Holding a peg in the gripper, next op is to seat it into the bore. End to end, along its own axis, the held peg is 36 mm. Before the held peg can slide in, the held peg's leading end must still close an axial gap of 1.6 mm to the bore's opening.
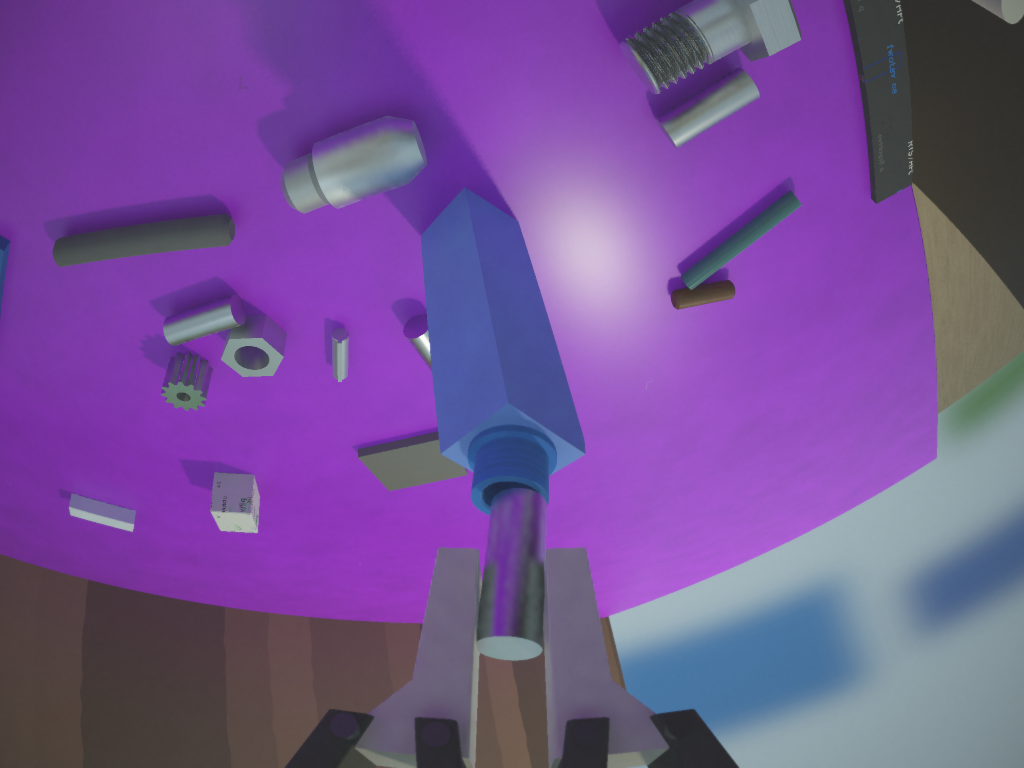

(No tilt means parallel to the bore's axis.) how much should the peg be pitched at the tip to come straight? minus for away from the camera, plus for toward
+4°
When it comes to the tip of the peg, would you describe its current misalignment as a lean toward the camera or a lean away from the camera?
Away
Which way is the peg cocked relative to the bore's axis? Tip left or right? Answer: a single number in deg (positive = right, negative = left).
1
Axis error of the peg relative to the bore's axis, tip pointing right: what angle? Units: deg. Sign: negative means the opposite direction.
1
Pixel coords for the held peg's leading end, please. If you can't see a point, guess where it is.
(519, 505)
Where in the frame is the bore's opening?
(509, 499)
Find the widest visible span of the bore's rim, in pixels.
57 px
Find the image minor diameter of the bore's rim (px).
31 px
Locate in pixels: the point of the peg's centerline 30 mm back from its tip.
(510, 620)
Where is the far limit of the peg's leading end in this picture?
(518, 521)
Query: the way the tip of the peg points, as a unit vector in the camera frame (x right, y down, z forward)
[0.07, -0.62, 0.78]
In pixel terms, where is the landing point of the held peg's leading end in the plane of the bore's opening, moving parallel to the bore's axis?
(519, 499)
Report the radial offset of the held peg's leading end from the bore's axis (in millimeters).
2.3 mm
